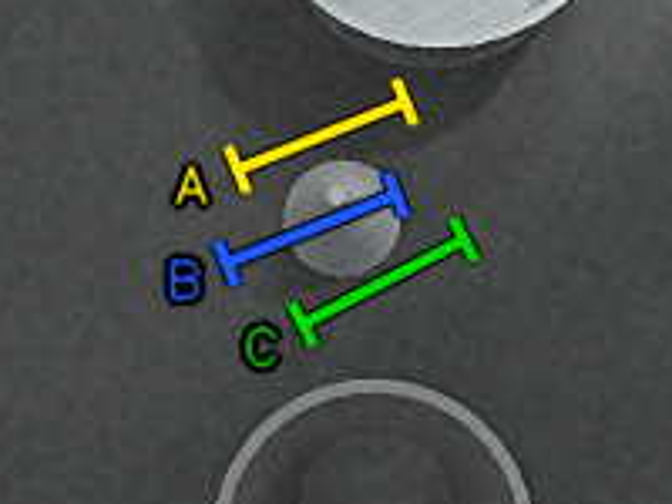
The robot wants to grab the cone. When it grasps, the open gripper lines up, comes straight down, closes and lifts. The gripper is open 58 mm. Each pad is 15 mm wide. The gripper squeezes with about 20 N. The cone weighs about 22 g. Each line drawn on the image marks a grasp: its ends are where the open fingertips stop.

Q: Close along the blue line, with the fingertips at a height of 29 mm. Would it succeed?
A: Yes
